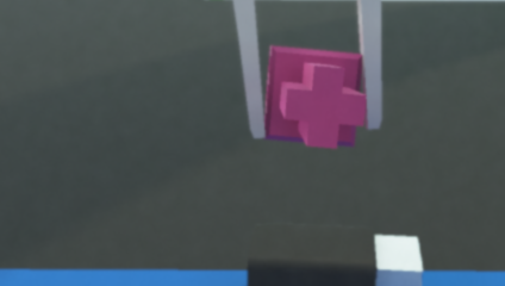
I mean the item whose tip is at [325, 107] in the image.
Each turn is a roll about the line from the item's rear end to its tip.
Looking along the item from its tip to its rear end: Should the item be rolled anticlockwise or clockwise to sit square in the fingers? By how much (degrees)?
Anticlockwise, 10°
